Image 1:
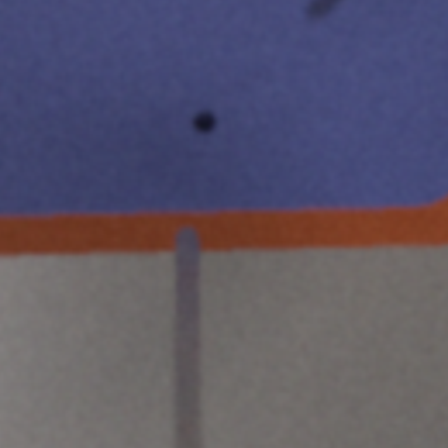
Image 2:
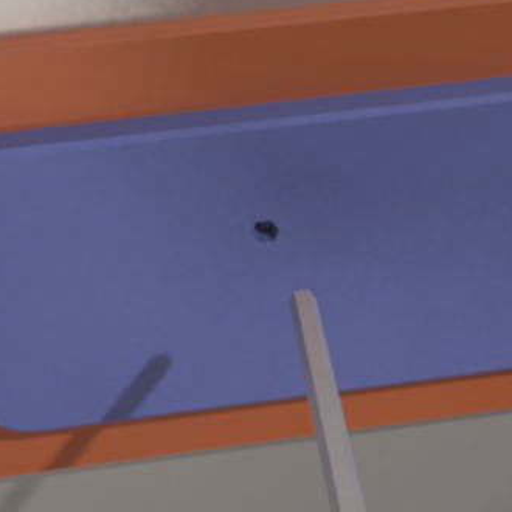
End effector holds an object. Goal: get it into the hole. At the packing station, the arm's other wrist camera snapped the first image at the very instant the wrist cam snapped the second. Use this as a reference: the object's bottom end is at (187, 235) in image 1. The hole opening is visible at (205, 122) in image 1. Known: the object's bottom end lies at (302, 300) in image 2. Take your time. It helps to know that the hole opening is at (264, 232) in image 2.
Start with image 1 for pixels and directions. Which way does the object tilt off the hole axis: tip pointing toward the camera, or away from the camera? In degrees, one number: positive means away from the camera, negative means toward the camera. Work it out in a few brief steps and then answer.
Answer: Tip at (187, 235)
30 mm back along its center line: (187, 395)
If it were straight, that would be at (204, 379)
The difference has a component of 14.0 px away from the camera
At about 7.16 px/mm, that's 14.0 / 7.16 = 2.0 mm
Its back end leans asin(2.0 / 30) = 4° that way, so its tip points toward the camera
Answer: -4
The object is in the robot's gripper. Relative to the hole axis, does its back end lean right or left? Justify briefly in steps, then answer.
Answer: Tip at (187, 235)
30 mm back along its center line: (187, 395)
If it were straight, that would be at (204, 379)
The difference has a component of 18.8 px left
At about 9.01 px/mm, that's 18.8 / 9.01 = 2.1 mm
Its back end leans asin(2.1 / 30) = 4° that way, so its tip points right
Answer: Left
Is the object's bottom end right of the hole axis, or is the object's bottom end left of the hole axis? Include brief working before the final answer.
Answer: Tip at (187, 235), hole at (205, 122)
Gap along the axis ≈ 23.7 mm
Pushed straight in, it lands at (177, 149)
Its miss has a component of 31.8 px left
Scale that way ≈ 6.82 px/mm
Offset = 31.8 / 6.82 = 4.7 mm
Answer: Left
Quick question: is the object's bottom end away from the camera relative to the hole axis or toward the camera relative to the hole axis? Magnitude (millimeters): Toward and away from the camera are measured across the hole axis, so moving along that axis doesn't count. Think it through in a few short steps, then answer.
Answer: Image 1: tip at (187, 235), hole at (205, 122)
Image 2: tip at (302, 300), hole at (264, 232)
Let g be the gap along the axis, d the offset away from image 1's camera, and s the offset to the right in image 1
s ≈ -4.7 mm
In image 1 it looks 14.2 mm out along the axis: 0.46 g + 0.89 d + 0.02 s = 14.2
In image 2 it looks 7.9 mm out along the axis: 0.5 g - 0.85 d + 0.17 s = 7.9
Solving: g = 23.8 mm, d = 3.8 mm
Answer: 3.8 mm away
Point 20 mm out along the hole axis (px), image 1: (216, 191)
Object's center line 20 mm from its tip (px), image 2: (322, 393)
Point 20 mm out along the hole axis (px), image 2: (269, 319)
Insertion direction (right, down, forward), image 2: [-0.15, -0.40, 0.91]
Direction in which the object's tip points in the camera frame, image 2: [-0.20, -0.32, 0.93]
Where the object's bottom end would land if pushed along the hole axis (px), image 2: (292, 198)
